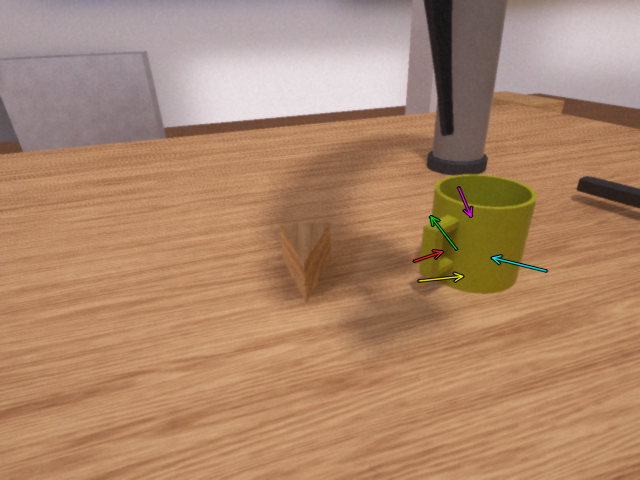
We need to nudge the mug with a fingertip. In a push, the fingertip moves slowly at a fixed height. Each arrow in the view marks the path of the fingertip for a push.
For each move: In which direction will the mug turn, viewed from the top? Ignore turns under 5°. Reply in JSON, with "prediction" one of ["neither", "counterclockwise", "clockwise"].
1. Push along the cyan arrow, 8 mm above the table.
{"prediction": "counterclockwise"}
